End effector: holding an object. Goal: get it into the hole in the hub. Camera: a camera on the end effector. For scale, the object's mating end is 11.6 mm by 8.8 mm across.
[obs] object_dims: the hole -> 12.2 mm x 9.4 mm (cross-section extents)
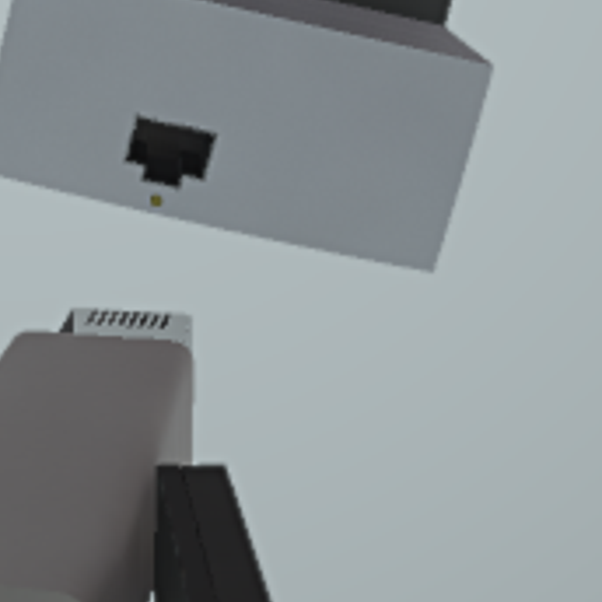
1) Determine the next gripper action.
Tilt the object's tail end 9 degrees right, pivoting on its tip. Turn it 14 degrees clockwise, as seen from its tail end. Shift the object 4 mm right and 1 mm down in the image. Then guide it straight in.
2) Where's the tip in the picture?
(132, 341)
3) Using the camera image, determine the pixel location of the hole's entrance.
(170, 148)
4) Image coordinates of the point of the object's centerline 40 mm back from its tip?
(29, 554)
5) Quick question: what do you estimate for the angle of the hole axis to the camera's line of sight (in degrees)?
15 degrees
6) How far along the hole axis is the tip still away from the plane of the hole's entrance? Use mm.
Hard to tell when looking along the axis: about 74 to 96 mm. A look from the side would settle it.
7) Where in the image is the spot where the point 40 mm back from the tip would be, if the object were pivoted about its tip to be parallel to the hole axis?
(119, 554)
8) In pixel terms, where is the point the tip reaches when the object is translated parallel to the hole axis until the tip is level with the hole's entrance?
(142, 143)
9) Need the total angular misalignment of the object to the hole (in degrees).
9 degrees
